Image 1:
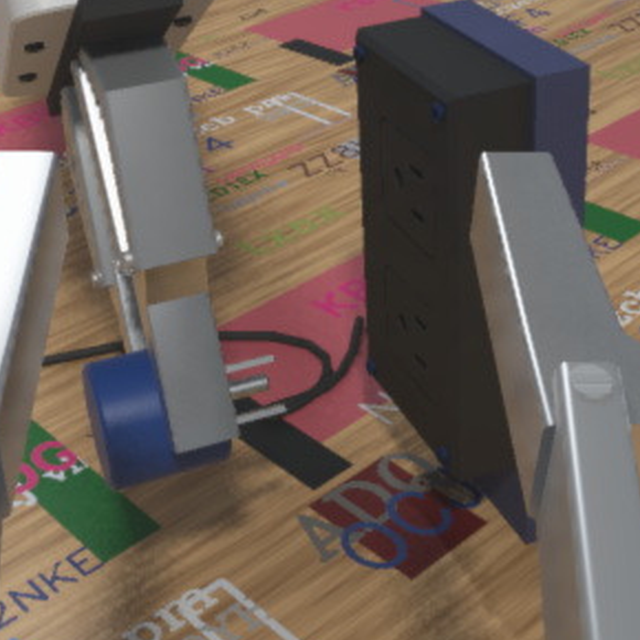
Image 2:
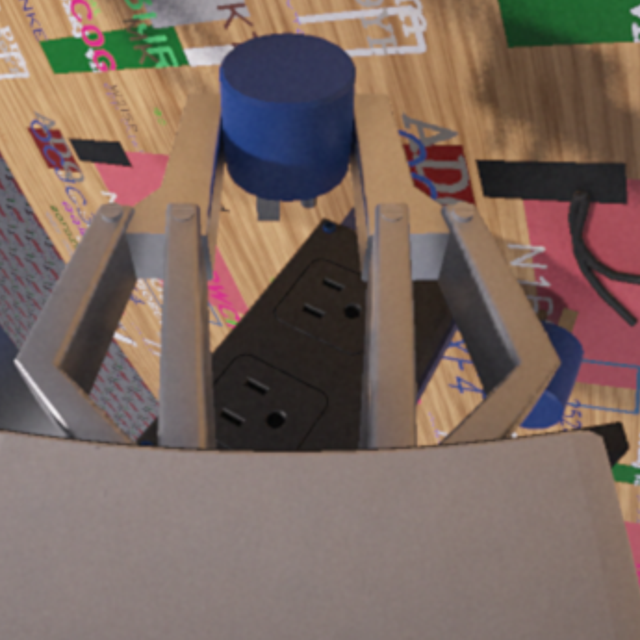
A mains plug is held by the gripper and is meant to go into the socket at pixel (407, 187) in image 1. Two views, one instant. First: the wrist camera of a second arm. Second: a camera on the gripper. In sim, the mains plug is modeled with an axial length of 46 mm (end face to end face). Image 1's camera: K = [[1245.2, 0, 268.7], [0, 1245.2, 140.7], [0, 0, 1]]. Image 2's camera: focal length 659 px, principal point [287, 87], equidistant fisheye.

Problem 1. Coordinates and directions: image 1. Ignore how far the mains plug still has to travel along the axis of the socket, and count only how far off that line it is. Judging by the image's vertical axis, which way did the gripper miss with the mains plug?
Down
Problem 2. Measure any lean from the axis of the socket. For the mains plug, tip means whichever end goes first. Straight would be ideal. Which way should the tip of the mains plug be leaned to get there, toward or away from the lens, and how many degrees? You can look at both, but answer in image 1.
Away from the lens, 2°
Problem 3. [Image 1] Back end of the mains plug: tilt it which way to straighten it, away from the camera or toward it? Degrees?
Toward the camera, 2°
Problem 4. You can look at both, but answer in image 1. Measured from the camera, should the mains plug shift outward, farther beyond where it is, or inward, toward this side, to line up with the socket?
Inward
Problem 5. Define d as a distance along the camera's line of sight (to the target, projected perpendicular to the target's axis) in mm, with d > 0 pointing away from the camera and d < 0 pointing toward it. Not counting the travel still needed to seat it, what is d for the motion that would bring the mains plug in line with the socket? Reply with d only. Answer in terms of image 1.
-10
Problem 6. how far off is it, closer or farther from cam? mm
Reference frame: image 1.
farther, 10 mm
